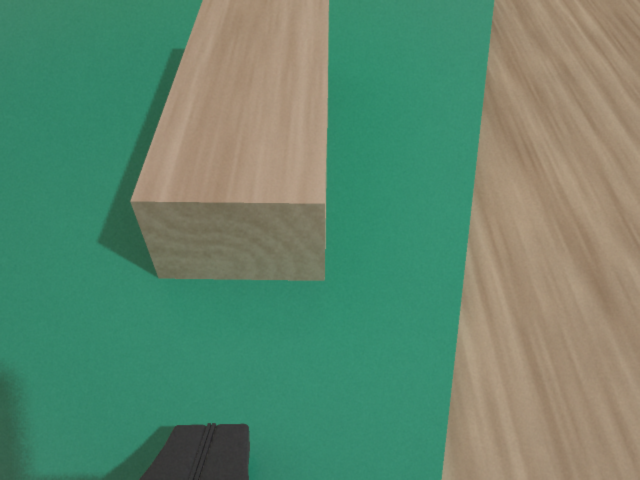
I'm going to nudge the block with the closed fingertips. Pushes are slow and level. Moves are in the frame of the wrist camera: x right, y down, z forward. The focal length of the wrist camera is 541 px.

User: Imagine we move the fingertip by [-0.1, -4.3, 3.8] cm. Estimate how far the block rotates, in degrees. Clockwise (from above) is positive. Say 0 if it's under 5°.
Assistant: 0
